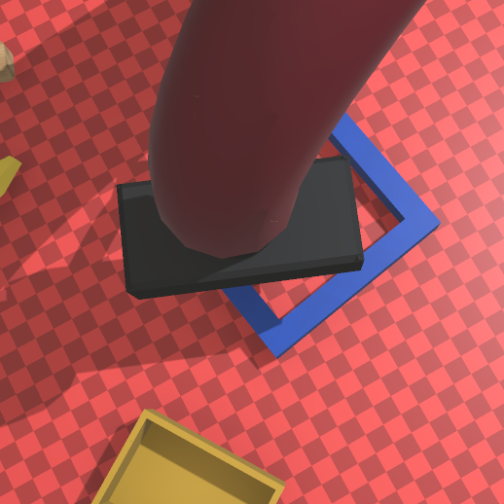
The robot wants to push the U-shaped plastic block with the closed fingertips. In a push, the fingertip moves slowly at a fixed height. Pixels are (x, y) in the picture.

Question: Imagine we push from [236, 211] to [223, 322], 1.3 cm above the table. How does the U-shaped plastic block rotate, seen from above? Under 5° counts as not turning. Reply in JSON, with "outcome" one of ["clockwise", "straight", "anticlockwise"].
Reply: {"outcome": "anticlockwise"}
